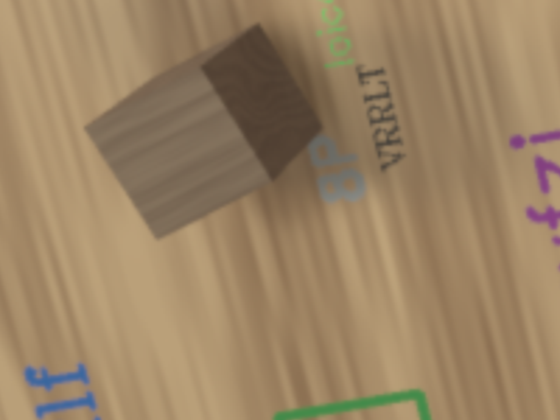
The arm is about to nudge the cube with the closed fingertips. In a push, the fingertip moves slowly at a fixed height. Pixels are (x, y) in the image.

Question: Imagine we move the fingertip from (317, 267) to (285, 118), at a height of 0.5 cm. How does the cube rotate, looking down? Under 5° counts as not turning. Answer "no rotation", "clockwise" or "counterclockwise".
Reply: counterclockwise
